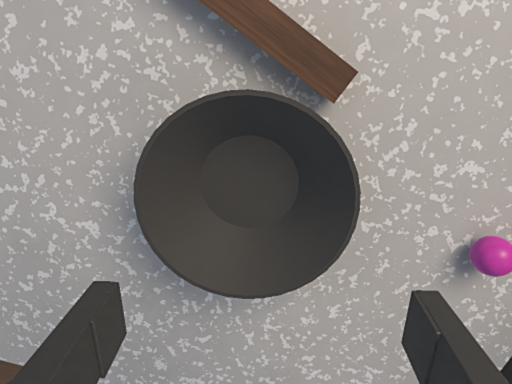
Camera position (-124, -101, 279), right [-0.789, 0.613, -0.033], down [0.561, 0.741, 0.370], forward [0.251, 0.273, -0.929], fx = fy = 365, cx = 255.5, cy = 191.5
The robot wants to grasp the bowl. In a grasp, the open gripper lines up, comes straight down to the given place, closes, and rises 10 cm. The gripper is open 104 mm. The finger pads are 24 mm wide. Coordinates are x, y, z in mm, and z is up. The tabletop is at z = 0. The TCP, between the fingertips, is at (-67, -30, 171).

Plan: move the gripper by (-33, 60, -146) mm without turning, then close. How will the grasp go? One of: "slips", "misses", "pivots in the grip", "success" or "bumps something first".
pivots in the grip

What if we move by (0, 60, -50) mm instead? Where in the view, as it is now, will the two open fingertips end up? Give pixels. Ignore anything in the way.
(235, 319) and (429, 325)
